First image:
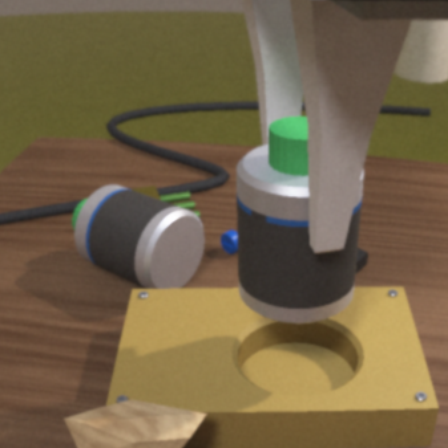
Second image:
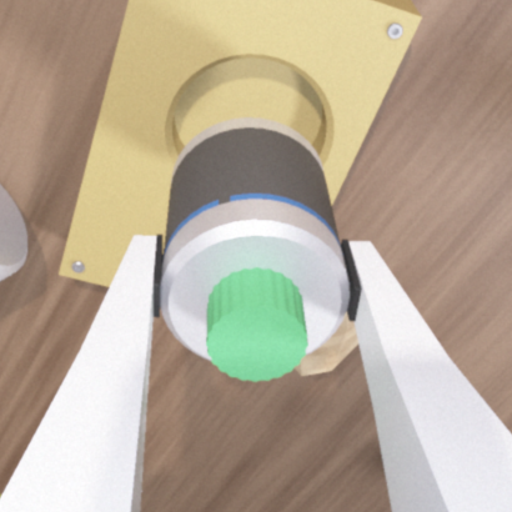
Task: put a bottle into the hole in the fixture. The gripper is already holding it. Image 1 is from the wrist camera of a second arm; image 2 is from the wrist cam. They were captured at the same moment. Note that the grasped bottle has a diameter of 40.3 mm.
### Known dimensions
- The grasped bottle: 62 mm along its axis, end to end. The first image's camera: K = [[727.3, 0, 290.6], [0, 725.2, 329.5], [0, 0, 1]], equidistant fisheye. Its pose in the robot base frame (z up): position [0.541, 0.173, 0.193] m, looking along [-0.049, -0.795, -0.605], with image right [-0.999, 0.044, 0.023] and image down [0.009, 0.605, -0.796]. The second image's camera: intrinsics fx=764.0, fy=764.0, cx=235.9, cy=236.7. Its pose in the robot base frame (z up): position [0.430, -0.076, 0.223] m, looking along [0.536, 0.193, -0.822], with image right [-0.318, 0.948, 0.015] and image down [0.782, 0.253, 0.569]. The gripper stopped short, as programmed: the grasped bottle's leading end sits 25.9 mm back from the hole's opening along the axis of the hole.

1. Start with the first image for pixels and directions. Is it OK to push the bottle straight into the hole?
Yes. It's lined up and straight, so push it straight in.
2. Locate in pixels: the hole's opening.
(298, 351)
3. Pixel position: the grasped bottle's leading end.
(296, 293)
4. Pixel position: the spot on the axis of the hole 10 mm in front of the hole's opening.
(298, 330)
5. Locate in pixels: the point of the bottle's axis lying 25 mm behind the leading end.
(298, 231)
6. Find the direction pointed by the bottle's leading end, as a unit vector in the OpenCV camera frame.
[-0.02, 0.79, 0.61]
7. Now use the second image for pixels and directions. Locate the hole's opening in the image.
(249, 134)
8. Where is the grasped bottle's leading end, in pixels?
(247, 183)
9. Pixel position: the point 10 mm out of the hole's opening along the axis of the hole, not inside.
(250, 151)
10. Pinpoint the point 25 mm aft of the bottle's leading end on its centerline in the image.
(251, 237)
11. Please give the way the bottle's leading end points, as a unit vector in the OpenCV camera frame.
[-0.02, -0.57, 0.82]
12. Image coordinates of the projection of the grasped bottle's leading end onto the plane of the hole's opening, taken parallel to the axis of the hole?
(245, 138)
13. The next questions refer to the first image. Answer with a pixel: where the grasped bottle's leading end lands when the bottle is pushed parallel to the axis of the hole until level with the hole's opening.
(294, 350)
